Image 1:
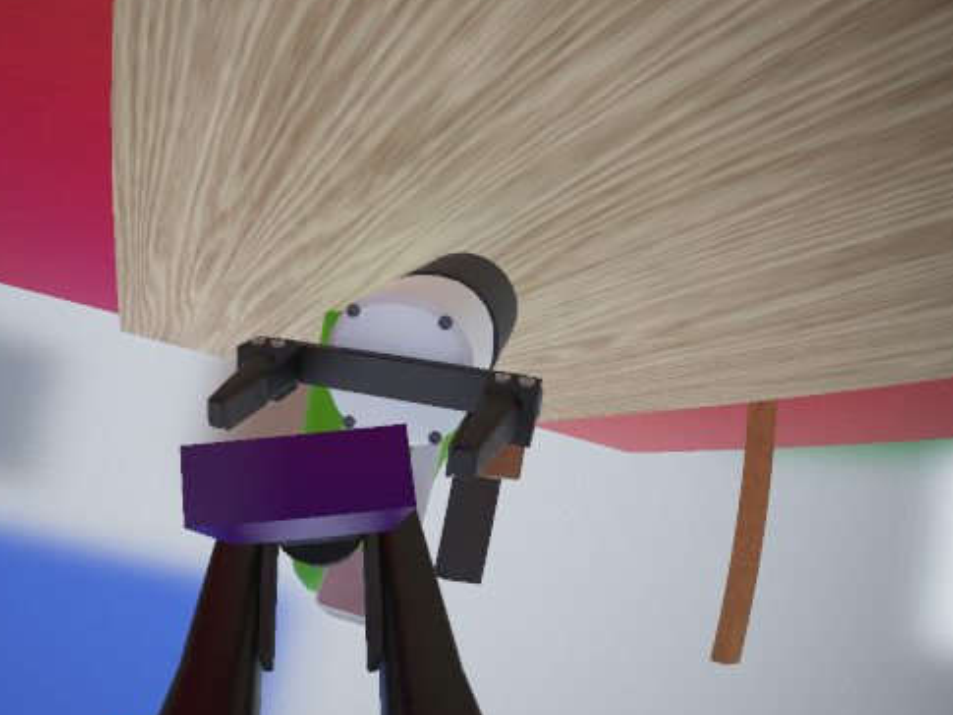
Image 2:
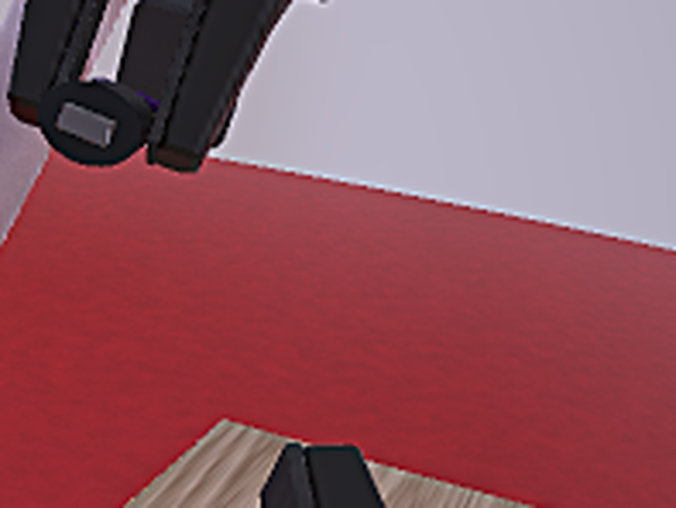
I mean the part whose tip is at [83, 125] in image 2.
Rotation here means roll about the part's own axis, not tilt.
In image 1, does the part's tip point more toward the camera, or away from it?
Away
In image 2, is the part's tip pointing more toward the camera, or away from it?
Toward
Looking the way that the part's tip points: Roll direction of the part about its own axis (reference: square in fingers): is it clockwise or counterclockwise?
Counterclockwise
